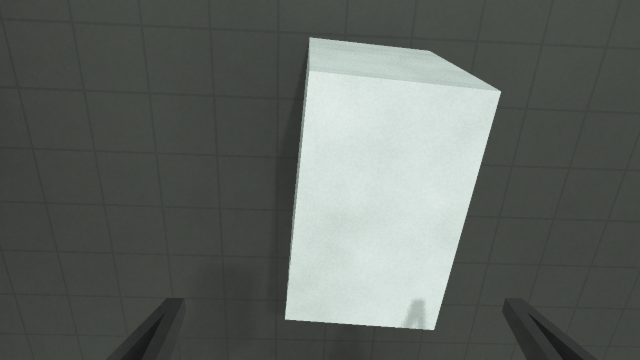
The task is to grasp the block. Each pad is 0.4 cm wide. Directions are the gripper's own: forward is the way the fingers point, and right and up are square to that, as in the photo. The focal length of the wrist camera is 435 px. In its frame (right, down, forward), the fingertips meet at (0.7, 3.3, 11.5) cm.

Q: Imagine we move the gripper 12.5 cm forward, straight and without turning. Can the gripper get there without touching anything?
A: No

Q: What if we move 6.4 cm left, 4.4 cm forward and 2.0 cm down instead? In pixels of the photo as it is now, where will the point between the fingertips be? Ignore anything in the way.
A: (161, 266)

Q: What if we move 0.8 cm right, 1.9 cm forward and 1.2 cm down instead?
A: (366, 295)

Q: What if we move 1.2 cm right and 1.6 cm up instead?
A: (395, 253)
